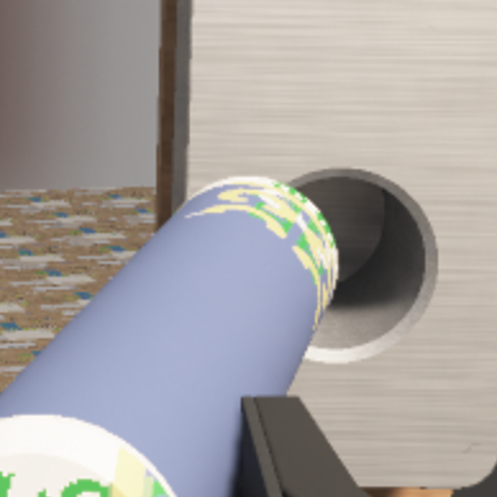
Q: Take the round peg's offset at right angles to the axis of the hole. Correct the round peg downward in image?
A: Yes
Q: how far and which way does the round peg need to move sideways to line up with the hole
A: 14.1 mm right
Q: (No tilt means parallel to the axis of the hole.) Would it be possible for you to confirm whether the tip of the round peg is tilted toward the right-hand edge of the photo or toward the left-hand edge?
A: It is tilted toward the right-hand edge.
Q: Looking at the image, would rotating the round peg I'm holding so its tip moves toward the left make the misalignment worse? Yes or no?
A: No
